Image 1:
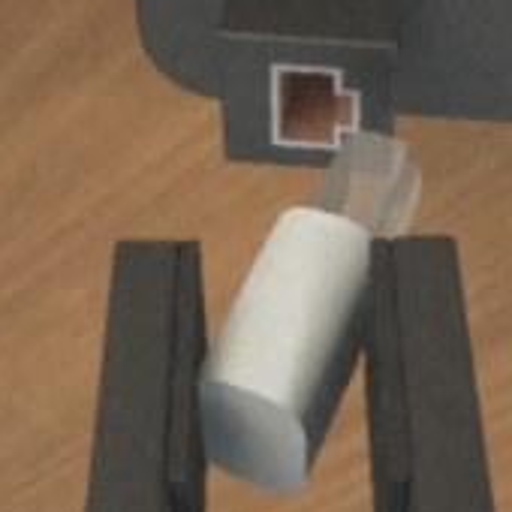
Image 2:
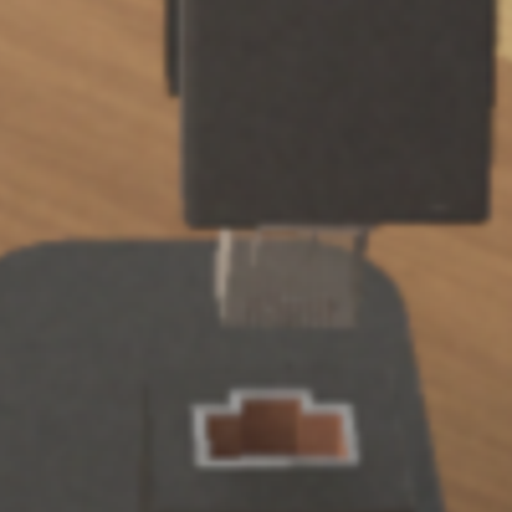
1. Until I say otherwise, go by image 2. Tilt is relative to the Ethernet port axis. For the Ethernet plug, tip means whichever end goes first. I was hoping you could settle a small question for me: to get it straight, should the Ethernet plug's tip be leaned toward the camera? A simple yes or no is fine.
Yes
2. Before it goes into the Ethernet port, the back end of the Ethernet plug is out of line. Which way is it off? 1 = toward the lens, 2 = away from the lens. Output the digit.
1
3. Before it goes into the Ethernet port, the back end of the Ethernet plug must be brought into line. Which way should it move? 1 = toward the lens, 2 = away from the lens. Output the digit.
2
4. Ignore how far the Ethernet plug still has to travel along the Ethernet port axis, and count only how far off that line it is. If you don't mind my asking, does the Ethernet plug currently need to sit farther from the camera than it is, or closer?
closer
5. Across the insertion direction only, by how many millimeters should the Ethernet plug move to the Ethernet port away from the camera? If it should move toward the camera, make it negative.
-9.3 mm
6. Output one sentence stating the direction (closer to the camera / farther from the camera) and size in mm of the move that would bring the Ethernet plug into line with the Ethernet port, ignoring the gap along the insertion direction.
Move it 9.3 mm closer to the camera.
